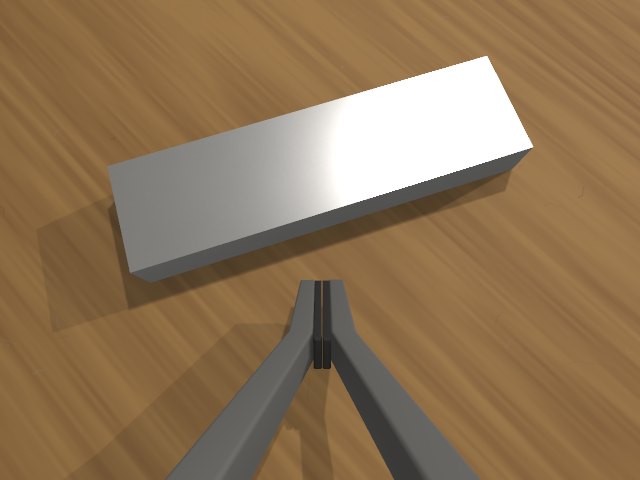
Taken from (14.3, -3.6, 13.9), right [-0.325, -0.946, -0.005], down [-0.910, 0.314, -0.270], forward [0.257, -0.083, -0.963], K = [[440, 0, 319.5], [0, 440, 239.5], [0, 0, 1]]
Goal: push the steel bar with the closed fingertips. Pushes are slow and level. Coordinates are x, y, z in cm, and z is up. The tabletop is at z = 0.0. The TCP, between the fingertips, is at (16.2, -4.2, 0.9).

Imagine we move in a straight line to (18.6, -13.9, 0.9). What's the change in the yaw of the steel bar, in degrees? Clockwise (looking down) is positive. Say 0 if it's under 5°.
0

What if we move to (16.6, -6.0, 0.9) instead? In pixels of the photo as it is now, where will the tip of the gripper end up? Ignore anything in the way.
(372, 263)

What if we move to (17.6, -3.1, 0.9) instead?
(272, 261)
